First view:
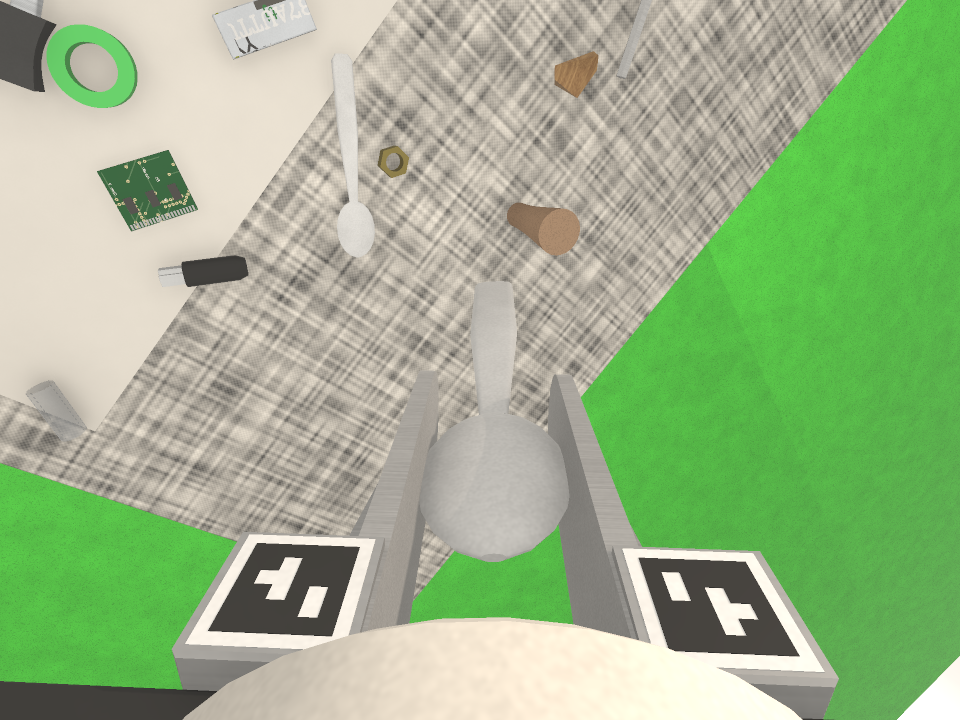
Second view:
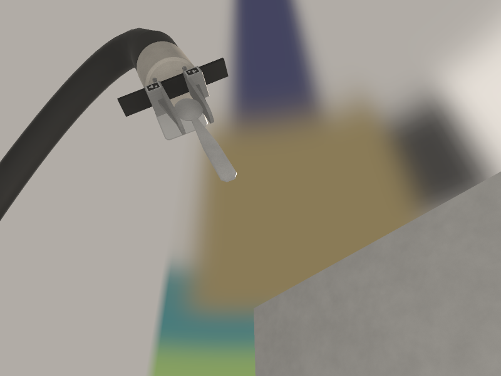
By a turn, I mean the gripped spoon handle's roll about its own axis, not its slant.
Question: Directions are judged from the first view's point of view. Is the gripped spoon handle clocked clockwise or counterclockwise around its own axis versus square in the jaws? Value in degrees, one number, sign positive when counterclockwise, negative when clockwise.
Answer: 5
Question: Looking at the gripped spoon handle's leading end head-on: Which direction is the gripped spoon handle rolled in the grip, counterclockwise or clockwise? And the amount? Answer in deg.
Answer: clockwise, 5°
